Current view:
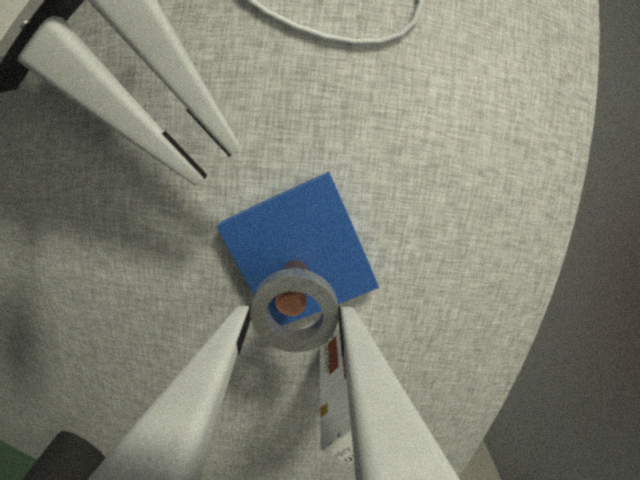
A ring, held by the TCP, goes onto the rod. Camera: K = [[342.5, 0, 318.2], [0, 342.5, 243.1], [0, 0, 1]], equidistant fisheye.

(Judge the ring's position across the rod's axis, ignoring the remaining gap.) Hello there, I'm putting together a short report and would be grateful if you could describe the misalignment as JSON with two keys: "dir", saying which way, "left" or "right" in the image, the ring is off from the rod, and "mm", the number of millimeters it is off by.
{"dir": "right", "mm": 2.2}
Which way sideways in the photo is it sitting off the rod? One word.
right
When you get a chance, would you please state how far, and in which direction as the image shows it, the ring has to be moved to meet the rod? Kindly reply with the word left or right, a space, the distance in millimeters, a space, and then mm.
left 2.2 mm
